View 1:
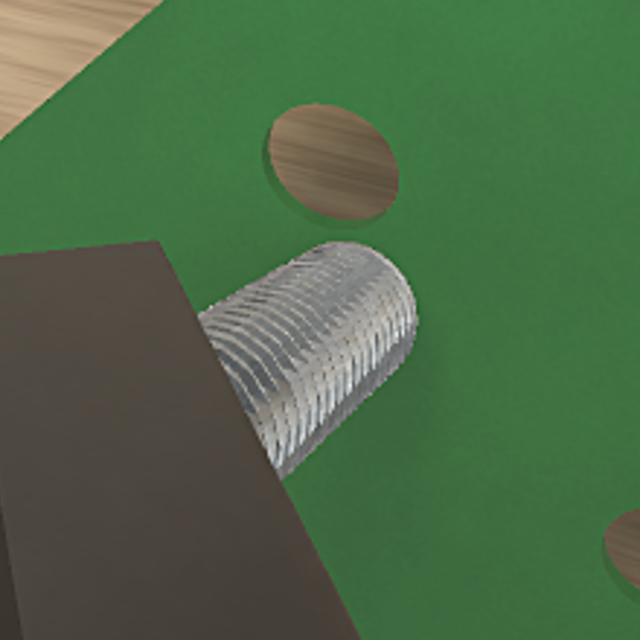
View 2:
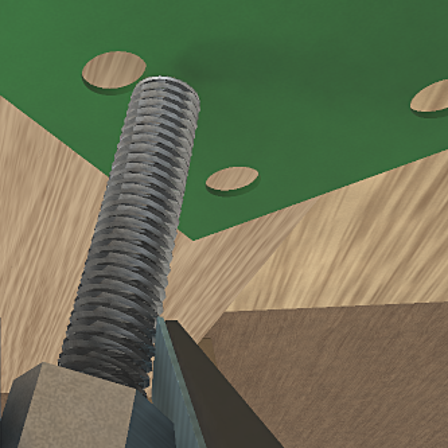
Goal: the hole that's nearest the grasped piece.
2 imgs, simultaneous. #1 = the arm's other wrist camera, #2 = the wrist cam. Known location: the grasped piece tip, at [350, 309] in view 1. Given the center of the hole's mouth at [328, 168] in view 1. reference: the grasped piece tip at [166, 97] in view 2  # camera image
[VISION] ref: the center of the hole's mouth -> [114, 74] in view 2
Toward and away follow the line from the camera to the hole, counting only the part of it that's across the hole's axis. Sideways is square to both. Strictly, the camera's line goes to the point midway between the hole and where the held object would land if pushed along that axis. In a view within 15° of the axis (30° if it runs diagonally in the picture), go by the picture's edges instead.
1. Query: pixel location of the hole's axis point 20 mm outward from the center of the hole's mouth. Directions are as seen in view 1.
[268, 256]

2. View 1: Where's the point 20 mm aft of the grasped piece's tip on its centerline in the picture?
[287, 357]

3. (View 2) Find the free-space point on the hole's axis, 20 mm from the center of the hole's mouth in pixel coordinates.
[124, 137]

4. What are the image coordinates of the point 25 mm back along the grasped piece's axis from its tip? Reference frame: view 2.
[146, 184]

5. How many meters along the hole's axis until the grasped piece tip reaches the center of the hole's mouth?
0.0129 m

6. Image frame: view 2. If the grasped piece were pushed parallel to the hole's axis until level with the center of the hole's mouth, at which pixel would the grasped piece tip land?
[157, 57]

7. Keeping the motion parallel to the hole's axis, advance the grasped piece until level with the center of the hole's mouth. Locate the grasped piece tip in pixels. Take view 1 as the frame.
[384, 249]

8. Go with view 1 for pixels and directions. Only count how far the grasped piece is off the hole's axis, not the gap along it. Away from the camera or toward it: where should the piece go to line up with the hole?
Toward it

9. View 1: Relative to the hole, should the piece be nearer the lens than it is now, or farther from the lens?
Nearer

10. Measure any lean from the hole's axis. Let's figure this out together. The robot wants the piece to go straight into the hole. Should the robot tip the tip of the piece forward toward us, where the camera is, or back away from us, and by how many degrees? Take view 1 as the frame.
Forward toward us, 17.1 degrees.

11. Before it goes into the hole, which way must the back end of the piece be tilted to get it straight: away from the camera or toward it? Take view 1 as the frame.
The back end must be tilted 17.1° away from the camera.

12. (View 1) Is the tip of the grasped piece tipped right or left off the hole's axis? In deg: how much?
9.4 degrees right

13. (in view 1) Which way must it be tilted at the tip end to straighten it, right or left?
left
